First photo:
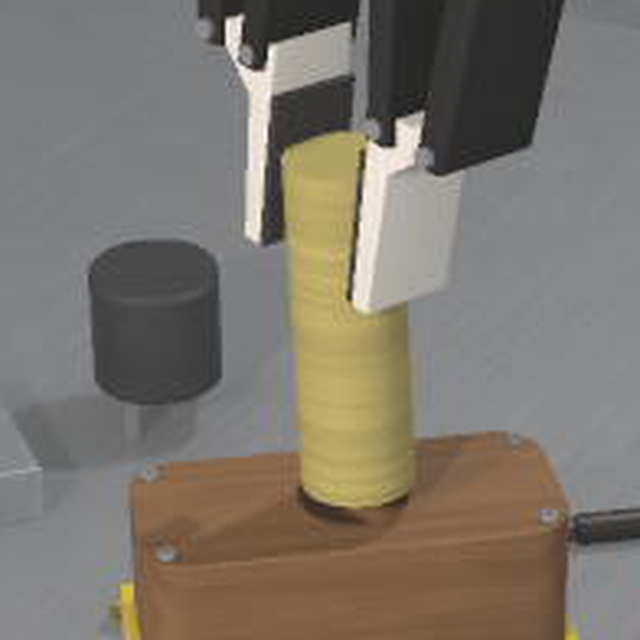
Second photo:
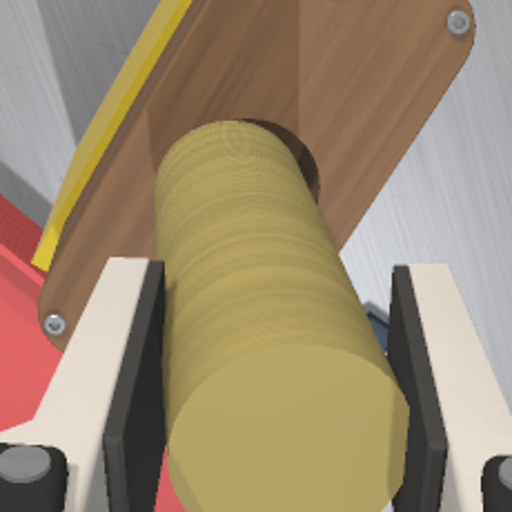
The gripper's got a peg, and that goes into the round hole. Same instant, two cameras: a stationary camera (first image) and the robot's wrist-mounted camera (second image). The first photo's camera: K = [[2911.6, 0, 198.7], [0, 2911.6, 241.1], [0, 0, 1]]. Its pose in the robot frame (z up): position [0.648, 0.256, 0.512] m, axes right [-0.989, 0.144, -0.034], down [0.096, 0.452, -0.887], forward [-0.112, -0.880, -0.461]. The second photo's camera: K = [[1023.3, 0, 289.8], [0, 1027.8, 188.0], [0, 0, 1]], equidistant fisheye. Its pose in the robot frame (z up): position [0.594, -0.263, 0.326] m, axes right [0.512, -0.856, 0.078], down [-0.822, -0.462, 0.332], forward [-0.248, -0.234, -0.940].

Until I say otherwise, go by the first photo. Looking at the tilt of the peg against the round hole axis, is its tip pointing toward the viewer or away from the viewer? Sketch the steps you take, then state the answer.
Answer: If it were straight, the peg would be seen about 58° from end-on
It's seen about 61° from end-on
Its tail end leans 61 - 58 = 3° away from the viewer, so its tip points toward the viewer
So: toward

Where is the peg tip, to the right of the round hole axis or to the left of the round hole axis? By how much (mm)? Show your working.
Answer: Tip at (358, 478), round hole at (353, 493)
Gap along the axis ≈ 6.4 mm
Pushed straight in, it lands at (358, 502)
Its miss has a component of 5.2 px to the right
Scale that way ≈ 4.38 px/mm
Offset = 5.2 / 4.38 = 1.2 mm
So: right, 1.2 mm

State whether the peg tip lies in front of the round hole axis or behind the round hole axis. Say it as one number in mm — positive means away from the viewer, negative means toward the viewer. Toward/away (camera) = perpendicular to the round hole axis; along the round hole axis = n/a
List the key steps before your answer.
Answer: The first photo: tip at (358, 478), round hole at (353, 493)
The second photo: tip at (228, 192), round hole at (248, 188)
Let g be the gap along the axis, d the offset away from the first photo's camera, and s the offset to the right in the first photo
s ≈ 1.2 mm
In the first photo it looks 3.4 mm out along the axis: 0.84 g + 0.54 d = 3.4
In the second photo it looks -3.4 mm across the axis (right is positive): 0.68 d - 0.73 s = -3.4
Solving: g = 6.4 mm, d = -3.7 mm
So: -3.7

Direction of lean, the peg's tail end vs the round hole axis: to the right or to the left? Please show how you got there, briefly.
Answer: Tip at (358, 478)
50 mm back along its center line: (347, 279)
If it were straight, that would be at (356, 284)
The difference has a component of 8.3 px to the left
At about 4.56 px/mm, that's 8.3 / 4.56 = 1.8 mm
Its tail end leans asin(1.8 / 50) = 2° that way, so its tip points to the right
So: left

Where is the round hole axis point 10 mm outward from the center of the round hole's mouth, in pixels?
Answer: (352, 456)

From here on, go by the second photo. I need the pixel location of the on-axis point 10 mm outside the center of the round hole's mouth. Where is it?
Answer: (250, 208)

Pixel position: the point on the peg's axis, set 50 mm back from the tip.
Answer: (260, 324)

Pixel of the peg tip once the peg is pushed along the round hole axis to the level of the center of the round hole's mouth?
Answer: (227, 180)
